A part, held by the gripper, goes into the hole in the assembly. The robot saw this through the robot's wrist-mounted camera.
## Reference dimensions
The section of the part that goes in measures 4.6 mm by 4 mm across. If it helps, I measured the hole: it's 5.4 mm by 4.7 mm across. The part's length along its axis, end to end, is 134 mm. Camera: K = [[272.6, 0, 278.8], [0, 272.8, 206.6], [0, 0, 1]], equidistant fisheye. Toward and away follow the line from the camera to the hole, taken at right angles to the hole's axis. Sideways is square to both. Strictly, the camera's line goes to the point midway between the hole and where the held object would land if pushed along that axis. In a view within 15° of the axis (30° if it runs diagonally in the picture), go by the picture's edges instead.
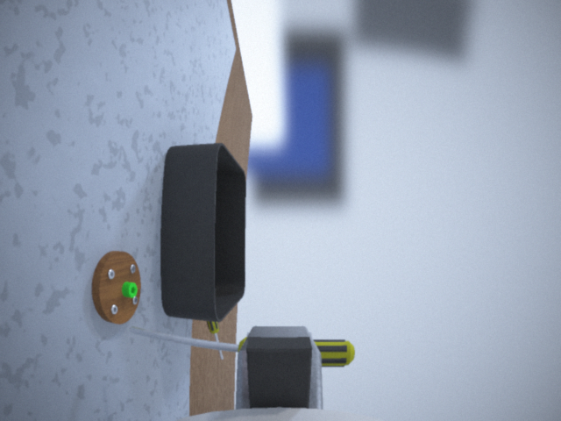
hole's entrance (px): (133, 290)
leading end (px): (131, 329)
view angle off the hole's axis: 57 degrees
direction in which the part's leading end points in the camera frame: [-1.00, -0.03, 0.06]
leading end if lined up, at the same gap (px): (146, 292)
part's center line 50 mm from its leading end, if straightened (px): (204, 341)
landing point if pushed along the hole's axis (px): (118, 326)
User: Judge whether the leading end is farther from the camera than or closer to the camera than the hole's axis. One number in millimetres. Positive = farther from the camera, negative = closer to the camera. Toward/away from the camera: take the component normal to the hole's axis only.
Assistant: -14.0
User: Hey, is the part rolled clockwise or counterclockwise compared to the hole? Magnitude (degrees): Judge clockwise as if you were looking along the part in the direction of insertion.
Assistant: Can't tell exactly from this view: probably between 17 degrees clockwise and 49 degrees counterclockwise. A closer look or another angle would help.
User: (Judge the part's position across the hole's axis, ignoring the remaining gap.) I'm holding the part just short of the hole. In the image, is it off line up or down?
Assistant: down
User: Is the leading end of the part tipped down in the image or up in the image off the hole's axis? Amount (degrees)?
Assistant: up, 2 degrees
